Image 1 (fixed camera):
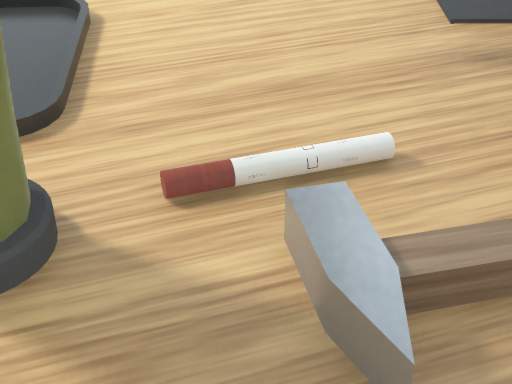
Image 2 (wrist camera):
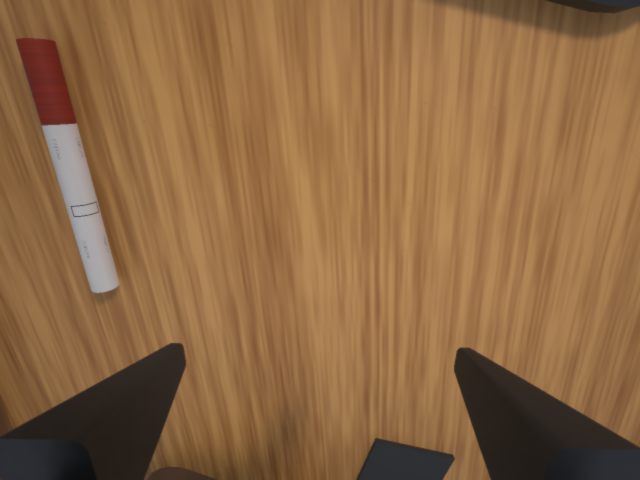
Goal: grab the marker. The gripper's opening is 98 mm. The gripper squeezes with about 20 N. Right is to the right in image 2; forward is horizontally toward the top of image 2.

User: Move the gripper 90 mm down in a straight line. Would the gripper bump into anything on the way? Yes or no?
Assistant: No
